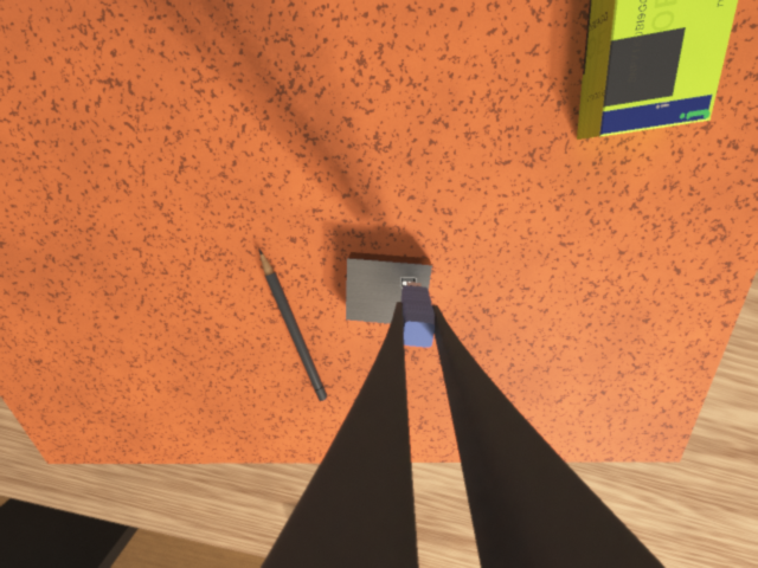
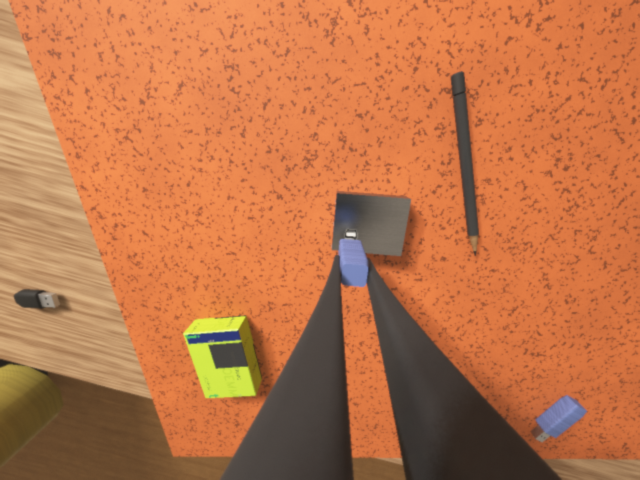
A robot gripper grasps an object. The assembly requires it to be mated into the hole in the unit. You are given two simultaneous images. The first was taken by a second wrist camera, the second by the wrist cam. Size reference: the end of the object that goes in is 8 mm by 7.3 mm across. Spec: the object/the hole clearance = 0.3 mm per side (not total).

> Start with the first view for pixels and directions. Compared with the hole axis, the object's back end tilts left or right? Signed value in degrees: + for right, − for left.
0.0
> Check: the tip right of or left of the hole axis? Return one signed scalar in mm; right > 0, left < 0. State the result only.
+2
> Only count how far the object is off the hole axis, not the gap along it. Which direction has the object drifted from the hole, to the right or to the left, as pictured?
It has drifted to the right.
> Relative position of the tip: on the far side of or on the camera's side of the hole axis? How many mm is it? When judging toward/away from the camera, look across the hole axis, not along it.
camera's side, 2 mm
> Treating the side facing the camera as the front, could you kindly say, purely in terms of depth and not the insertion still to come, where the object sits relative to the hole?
In front of it
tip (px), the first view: (413, 288)
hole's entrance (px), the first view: (408, 283)
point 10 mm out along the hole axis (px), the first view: (408, 290)
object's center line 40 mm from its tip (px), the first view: (417, 323)
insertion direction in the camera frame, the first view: [0.06, -0.37, 0.93]
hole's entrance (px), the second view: (351, 234)
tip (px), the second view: (348, 243)
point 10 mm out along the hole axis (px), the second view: (351, 239)
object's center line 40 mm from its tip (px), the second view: (353, 267)
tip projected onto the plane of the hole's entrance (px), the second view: (347, 237)
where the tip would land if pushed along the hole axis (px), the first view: (412, 280)
